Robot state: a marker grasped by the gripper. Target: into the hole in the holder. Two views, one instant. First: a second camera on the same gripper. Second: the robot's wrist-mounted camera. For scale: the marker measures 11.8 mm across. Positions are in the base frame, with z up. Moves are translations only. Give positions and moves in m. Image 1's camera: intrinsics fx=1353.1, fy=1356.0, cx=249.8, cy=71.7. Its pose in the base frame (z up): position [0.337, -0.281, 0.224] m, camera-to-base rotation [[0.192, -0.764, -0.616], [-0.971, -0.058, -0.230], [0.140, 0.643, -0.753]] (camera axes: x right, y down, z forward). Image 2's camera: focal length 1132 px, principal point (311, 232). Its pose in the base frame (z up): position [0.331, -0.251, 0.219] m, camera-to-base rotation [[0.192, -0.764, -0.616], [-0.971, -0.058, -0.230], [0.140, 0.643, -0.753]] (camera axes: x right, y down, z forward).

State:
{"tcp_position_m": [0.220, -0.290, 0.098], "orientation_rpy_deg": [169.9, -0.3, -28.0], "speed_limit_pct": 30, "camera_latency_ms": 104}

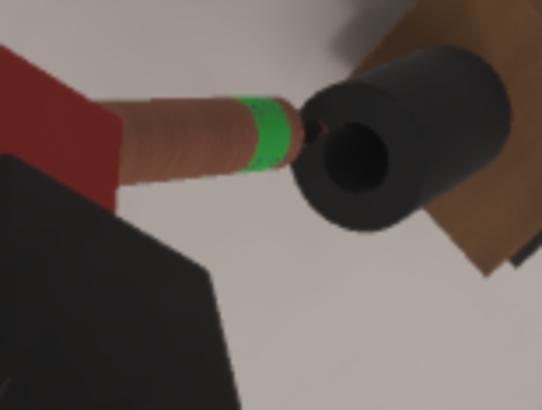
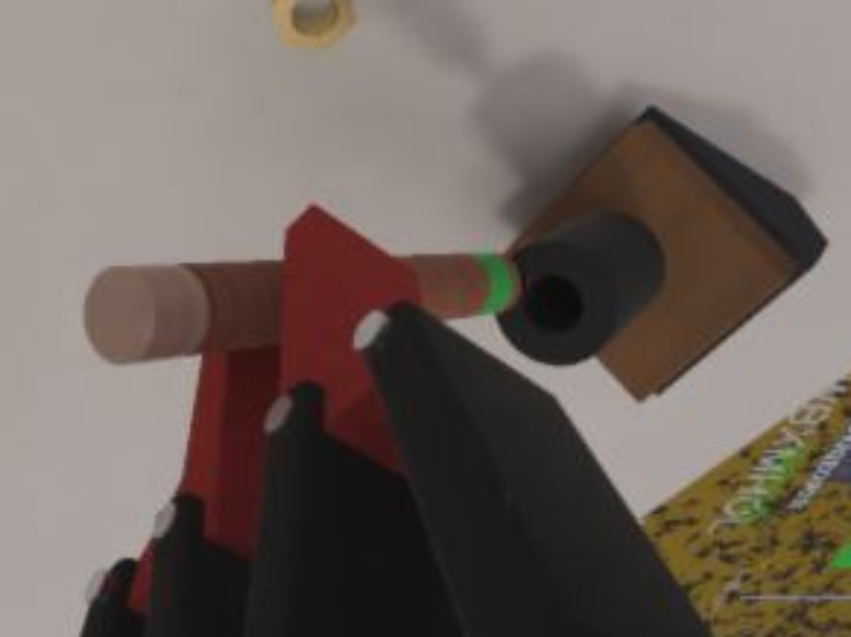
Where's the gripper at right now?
[0.220, -0.290, 0.098]

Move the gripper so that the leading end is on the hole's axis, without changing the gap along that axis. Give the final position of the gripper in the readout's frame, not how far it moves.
[0.218, -0.294, 0.103]
